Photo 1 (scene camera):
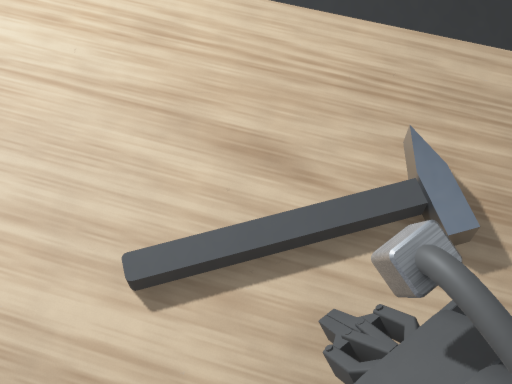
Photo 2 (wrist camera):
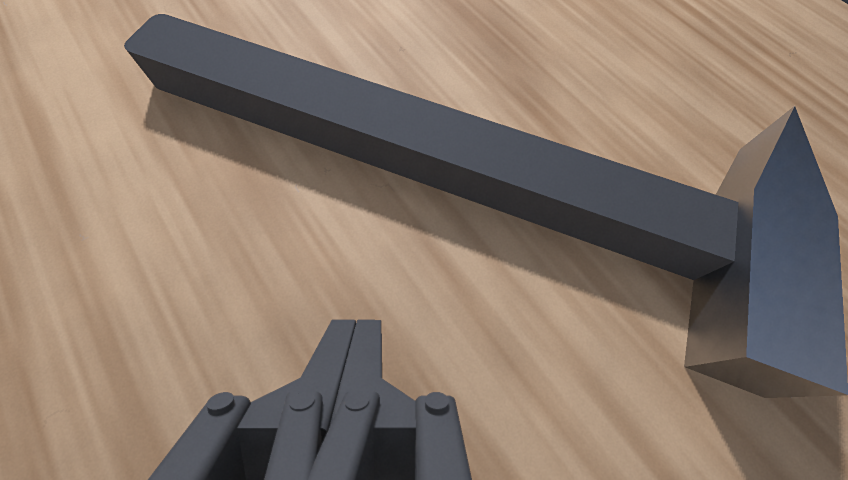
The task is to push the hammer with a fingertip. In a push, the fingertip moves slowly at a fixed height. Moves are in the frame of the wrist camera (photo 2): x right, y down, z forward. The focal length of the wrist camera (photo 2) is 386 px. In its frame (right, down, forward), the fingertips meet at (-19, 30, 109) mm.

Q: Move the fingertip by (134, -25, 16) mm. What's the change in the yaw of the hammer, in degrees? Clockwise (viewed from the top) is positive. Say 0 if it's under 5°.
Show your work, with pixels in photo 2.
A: The push goes from (357, 345) to (779, 255).
In photo 2, it goes mostly right.
The center of mass is at (707, 242). Projected to the push's height, it's at (699, 246).
The push's line passes below the center of mass.
Pushing right, below the center of mass, turns it counterclockwise.
Answer: -38
